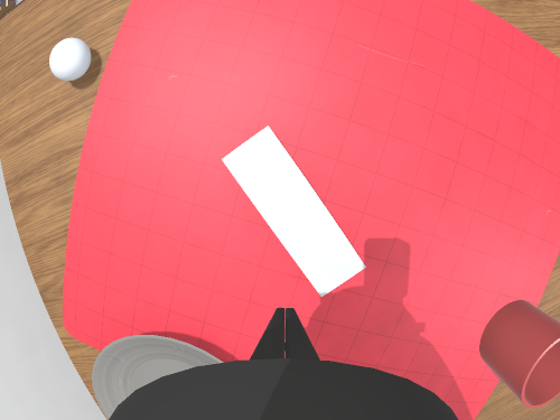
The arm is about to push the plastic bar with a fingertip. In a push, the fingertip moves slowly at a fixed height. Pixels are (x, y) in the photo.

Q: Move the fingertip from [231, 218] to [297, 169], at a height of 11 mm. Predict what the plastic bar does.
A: It slides, and turns clockwise by about 35° (seen from above).
